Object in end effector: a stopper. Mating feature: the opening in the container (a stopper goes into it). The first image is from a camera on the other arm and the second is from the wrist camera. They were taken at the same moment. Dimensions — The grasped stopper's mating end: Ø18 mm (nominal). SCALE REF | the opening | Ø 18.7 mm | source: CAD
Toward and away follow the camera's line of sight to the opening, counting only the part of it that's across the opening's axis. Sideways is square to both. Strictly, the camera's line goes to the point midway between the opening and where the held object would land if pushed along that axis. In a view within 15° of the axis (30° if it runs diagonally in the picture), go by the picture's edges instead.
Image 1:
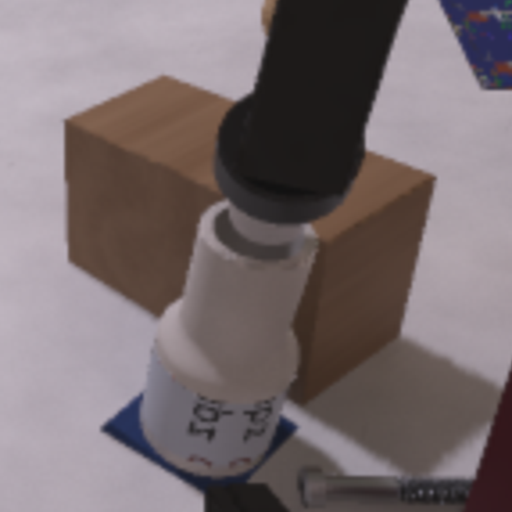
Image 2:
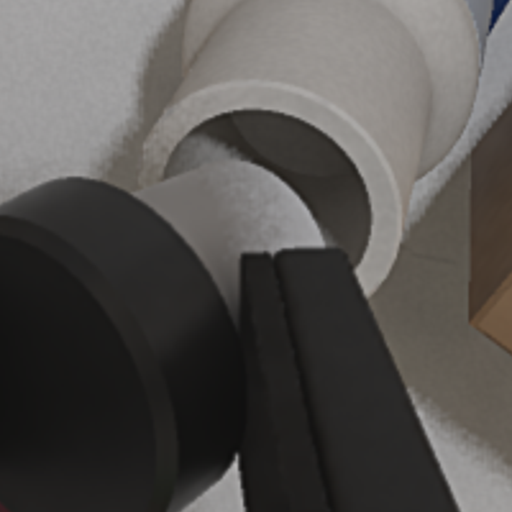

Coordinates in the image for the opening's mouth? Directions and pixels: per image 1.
[258, 231]
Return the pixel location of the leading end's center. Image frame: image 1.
[269, 210]
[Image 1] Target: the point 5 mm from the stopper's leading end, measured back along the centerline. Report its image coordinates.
[272, 198]
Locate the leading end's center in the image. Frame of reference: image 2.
[250, 249]
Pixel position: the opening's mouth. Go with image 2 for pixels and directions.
[264, 208]
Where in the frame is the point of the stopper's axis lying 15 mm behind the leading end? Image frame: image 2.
[134, 324]
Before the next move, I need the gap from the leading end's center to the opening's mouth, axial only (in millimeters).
6 mm
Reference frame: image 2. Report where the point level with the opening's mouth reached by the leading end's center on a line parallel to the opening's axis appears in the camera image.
[264, 217]
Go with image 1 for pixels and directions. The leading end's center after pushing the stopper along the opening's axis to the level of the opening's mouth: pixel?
[262, 232]
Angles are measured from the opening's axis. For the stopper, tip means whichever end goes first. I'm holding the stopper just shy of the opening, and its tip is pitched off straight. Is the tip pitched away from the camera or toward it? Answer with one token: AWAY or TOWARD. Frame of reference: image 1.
AWAY
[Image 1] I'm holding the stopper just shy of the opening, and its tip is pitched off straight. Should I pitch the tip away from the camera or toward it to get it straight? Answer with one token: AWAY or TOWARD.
TOWARD
